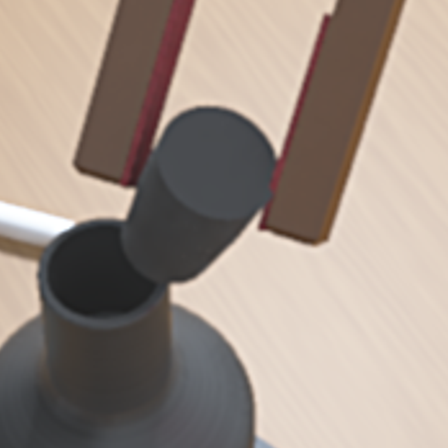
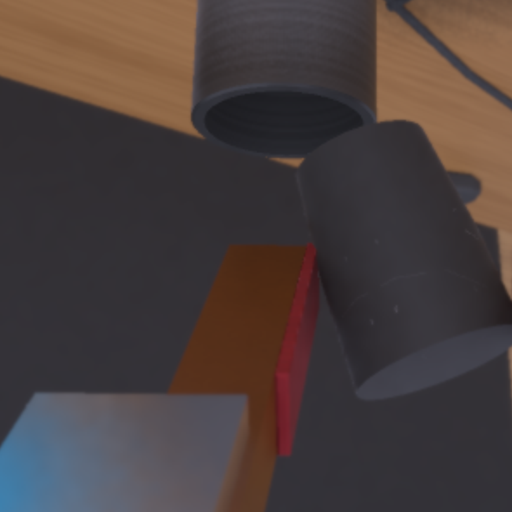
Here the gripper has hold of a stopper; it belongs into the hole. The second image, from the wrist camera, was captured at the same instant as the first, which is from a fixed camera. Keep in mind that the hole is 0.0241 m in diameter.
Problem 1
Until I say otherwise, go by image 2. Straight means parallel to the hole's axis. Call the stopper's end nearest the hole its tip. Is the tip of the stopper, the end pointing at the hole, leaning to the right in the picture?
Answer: No
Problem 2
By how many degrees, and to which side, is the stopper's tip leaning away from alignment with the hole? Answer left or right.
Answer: 19.8 degrees, left
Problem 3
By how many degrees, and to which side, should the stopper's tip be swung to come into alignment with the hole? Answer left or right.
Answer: 19.8 degrees, right
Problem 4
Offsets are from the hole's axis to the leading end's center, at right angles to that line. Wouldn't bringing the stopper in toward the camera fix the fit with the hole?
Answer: No
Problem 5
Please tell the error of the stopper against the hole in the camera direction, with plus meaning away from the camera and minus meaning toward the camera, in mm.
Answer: -8 mm
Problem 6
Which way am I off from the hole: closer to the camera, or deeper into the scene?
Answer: Closer to the camera.
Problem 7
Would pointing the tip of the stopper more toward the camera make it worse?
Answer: No
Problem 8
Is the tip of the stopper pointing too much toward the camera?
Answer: No
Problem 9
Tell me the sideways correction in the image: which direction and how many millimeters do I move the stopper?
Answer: Left, 11 mm
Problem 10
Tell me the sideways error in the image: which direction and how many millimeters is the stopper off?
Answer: Right, 11 mm
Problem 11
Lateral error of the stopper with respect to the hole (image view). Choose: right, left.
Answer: Right
